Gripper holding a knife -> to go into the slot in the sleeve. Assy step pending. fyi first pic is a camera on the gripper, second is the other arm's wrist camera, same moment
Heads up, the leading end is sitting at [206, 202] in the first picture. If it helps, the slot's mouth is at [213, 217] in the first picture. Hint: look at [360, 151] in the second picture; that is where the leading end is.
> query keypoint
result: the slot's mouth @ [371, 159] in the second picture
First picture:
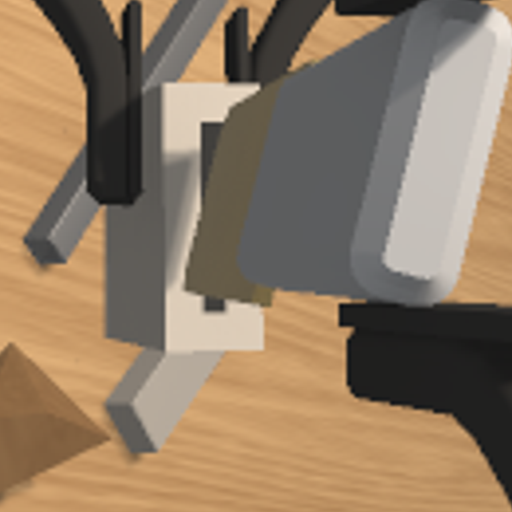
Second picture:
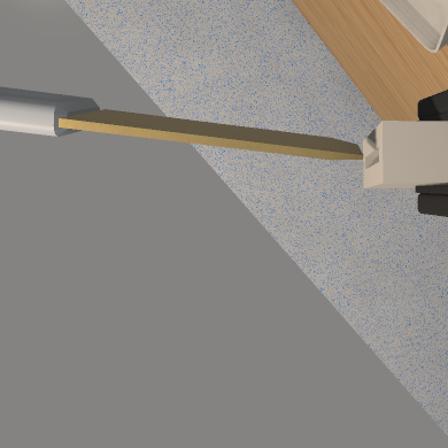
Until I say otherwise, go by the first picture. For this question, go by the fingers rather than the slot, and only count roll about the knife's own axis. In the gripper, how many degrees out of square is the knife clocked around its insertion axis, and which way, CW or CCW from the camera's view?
15° CW

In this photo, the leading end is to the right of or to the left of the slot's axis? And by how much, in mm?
2 mm left

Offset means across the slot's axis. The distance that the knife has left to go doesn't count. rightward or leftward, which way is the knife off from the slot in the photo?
leftward

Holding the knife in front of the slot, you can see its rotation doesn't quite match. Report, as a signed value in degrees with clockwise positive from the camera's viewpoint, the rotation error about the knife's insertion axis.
+15 degrees

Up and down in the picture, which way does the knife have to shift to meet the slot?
Down

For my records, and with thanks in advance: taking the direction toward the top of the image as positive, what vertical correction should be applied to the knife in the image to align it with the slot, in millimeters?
-2 mm

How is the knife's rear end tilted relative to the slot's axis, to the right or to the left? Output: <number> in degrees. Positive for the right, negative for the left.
-7

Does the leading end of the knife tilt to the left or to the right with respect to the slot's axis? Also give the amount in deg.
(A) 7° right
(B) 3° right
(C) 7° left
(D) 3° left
A

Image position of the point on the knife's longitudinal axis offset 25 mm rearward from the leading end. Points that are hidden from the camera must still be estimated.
[230, 196]

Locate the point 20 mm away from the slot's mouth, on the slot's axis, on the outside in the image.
[251, 213]

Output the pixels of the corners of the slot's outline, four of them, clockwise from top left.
[200, 121], [224, 121], [226, 312], [202, 313]

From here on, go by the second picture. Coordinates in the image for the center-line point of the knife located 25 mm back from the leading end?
[265, 139]

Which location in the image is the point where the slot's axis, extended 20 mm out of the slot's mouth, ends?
[297, 159]

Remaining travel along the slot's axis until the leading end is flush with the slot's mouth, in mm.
3 mm

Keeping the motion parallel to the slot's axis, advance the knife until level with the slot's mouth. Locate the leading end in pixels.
[372, 151]

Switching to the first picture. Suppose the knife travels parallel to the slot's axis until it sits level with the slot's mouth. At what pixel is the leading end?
[200, 203]
